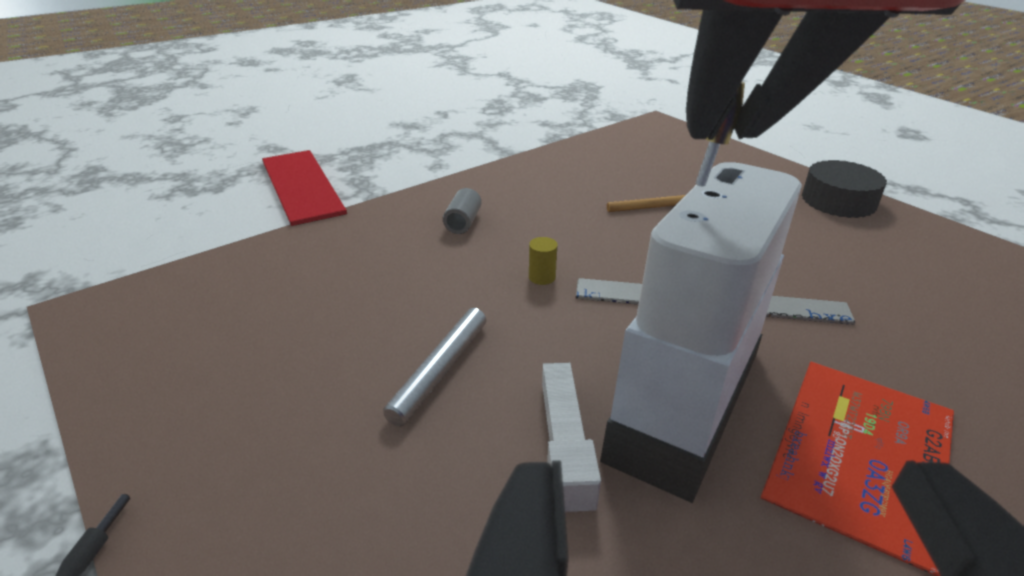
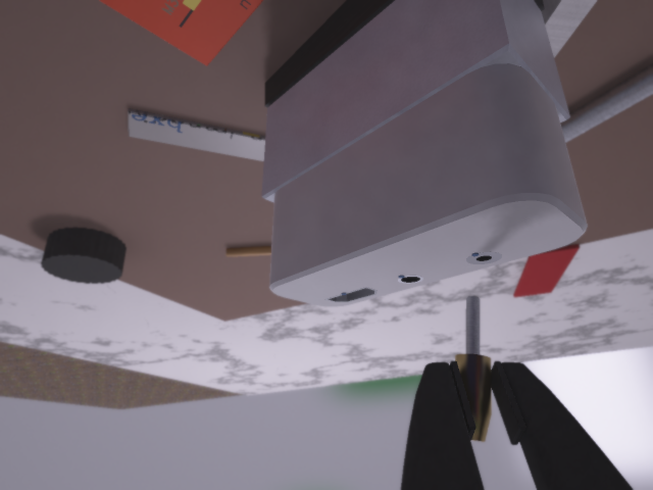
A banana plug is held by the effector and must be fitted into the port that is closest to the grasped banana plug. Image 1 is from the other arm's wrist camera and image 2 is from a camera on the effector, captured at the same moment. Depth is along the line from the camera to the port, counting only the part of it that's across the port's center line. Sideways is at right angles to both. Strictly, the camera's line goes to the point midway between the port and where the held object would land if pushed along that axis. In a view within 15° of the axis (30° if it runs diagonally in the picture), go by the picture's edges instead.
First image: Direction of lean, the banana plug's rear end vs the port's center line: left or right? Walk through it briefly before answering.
Leading end at (700, 185)
20 mm back along its center line: (717, 134)
If it were straight, that would be at (710, 134)
The difference has a component of 6.7 px right
At about 2.81 px/mm, that's 6.7 / 2.81 = 2.4 mm
Its rear end leans asin(2.4 / 20) = 7° that way, so its leading end points left
=> Right
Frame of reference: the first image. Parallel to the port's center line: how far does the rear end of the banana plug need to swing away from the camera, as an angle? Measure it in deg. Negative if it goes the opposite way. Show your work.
Leading end at (700, 185)
20 mm back along its center line: (717, 134)
If it were straight, that would be at (710, 134)
The difference has a component of 1.1 px away from the camera
At about 0.78 px/mm, that's 1.1 / 0.78 = 1.4 mm
Its rear end leans asin(1.4 / 20) = 4° that way, so its leading end points toward the camera
=> -4
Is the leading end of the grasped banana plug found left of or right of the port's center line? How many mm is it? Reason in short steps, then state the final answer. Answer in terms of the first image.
Leading end at (700, 185), port at (692, 216)
Gap along the axis ≈ 10.6 mm
Pushed straight in, it lands at (694, 210)
Its miss has a component of 0.8 px right
Scale that way ≈ 2.65 px/mm
Offset = 0.8 / 2.65 = 0.3 mm
=> Right, 0.3 mm
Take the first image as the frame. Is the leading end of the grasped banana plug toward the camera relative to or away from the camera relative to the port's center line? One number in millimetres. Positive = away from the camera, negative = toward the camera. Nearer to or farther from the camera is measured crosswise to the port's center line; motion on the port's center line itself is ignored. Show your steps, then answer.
The first image: leading end at (700, 185), port at (692, 216)
The second image: leading end at (473, 296), port at (483, 258)
Let g be the gap along the axis, d the offset away from the first image's camera, and s the offset to the right in the first image
s ≈ 0.3 mm
In the first image it looks 12.0 mm out along the axis: 0.92 g + 0.39 d = 12.0
In the second image it looks -4.7 mm across the axis (right is positive): -0.79 d - 0.61 s = -4.7
Solving: g = 10.6 mm, d = 5.7 mm
=> 5.7
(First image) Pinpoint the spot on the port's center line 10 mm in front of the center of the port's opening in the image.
(697, 192)
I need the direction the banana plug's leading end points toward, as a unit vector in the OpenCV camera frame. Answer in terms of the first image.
[-0.18, 0.86, 0.48]
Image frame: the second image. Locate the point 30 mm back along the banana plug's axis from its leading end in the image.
(472, 401)
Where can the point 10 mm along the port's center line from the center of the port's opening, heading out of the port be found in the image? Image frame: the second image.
(488, 290)
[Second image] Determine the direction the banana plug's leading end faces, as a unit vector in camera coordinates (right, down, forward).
[0.14, -0.91, 0.39]
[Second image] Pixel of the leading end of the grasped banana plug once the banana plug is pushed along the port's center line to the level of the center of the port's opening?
(468, 263)
